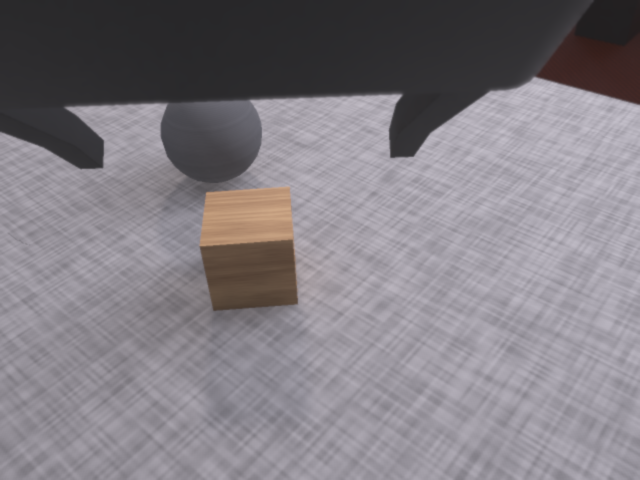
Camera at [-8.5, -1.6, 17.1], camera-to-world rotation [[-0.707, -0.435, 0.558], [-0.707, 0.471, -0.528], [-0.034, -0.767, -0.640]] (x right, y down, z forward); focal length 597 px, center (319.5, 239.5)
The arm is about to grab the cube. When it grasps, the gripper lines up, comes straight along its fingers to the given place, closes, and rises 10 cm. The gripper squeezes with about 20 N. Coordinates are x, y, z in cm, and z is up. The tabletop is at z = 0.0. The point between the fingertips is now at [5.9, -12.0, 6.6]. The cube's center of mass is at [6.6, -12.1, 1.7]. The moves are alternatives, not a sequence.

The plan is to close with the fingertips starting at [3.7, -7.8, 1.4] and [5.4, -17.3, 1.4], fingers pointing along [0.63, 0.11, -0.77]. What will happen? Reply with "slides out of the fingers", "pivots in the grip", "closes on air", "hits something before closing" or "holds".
slides out of the fingers

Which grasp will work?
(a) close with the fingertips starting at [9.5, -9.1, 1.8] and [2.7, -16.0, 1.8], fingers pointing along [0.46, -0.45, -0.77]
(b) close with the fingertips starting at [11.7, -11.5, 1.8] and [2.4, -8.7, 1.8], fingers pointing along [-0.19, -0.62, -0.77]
(a)

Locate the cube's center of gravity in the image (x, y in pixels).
[251, 248]
